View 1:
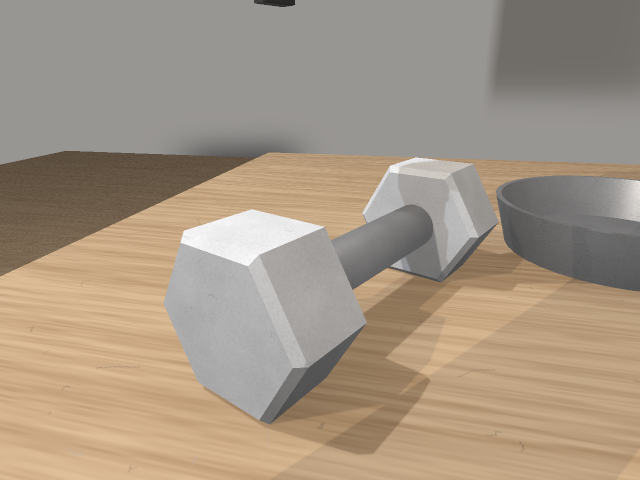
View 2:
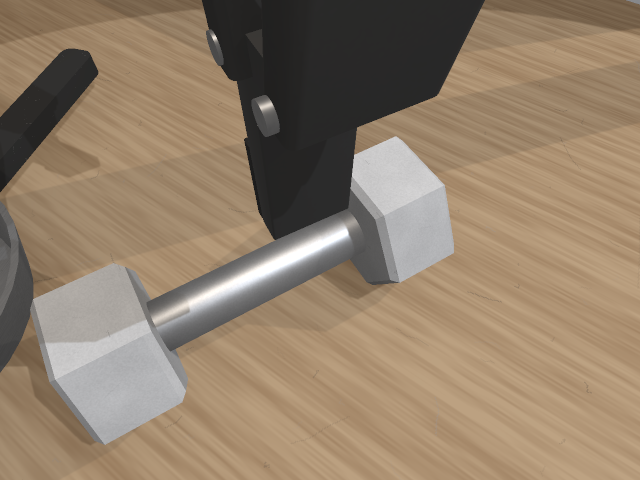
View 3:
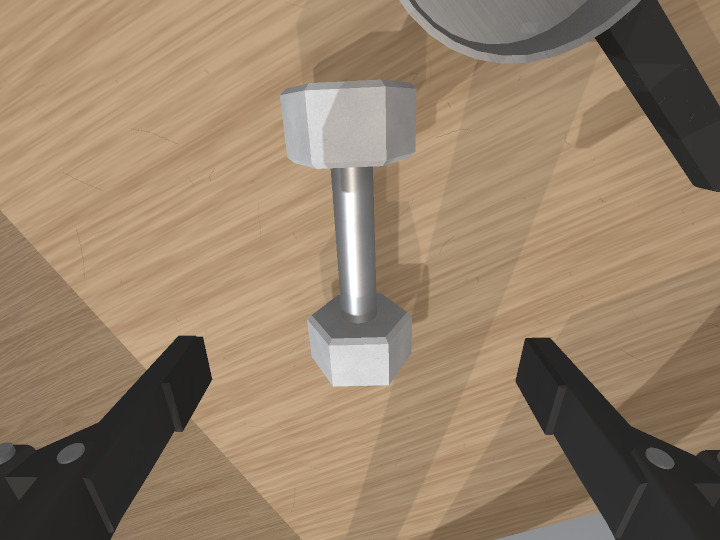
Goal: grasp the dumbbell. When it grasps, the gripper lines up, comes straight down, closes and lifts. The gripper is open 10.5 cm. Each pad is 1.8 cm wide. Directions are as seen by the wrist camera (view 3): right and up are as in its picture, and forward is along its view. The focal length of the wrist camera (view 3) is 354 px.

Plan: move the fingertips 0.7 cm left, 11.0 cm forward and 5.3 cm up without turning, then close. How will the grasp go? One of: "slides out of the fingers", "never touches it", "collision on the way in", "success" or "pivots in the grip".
success

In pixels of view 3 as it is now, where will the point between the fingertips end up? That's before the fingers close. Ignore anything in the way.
(351, 234)

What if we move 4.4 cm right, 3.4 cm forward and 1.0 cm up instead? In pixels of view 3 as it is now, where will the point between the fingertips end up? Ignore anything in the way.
(462, 317)

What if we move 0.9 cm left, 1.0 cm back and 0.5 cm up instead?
(333, 349)

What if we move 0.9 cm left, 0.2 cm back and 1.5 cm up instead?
(336, 315)

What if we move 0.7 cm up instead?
(362, 337)

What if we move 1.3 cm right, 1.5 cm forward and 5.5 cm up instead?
(398, 203)

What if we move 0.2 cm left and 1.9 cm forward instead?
(357, 347)

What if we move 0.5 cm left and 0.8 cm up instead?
(346, 336)
